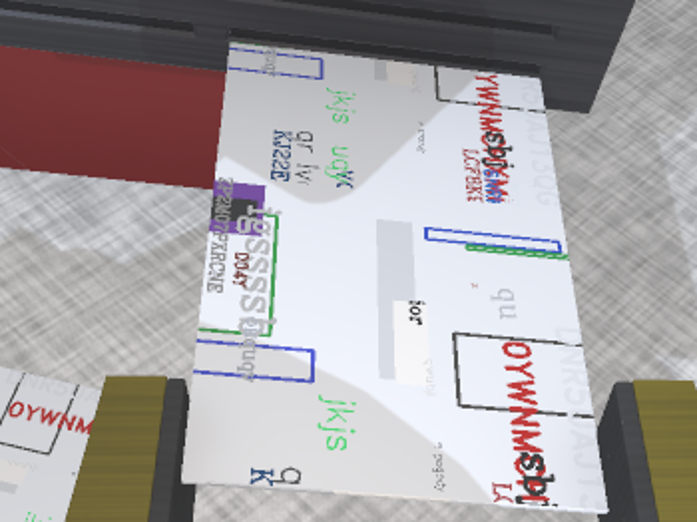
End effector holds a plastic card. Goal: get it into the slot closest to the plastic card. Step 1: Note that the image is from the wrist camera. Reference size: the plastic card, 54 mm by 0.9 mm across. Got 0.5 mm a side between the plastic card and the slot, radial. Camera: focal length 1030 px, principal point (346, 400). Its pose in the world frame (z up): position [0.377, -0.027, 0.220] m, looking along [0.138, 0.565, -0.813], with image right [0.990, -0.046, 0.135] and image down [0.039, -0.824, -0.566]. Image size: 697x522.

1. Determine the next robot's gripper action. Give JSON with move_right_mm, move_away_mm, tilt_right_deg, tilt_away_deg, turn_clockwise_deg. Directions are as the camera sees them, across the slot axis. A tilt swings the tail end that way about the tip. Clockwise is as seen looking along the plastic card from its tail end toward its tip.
{"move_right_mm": 0.2, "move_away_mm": 0.0, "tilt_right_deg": 0, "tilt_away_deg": 0, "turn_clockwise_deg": 0}
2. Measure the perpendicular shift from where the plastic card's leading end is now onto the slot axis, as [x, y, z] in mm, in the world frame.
[0.2, 0.0, 0.0]
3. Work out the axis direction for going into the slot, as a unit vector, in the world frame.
[0.05, 1.00, 0.00]
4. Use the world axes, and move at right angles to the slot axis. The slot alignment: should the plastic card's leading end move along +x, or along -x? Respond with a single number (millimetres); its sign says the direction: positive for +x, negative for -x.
0.2
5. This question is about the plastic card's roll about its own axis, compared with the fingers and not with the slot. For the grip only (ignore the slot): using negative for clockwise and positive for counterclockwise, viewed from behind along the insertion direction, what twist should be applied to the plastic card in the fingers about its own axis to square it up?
8°
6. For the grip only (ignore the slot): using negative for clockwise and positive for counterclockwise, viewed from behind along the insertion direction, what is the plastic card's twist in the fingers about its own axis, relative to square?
-8°
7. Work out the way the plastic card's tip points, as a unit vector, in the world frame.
[0.05, 1.00, 0.00]
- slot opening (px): (387, 53)
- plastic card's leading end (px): (387, 61)
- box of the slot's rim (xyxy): [231, 29, 539, 75]
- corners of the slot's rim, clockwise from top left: (232, 29), (539, 67), (536, 75), (231, 39)
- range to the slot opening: 18.9 cm
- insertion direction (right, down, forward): [0.01, -0.82, 0.57]
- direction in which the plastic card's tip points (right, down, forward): [0.01, -0.82, 0.57]
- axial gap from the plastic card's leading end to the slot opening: 2.4 mm
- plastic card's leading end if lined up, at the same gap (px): (388, 61)
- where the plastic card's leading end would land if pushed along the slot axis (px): (386, 53)
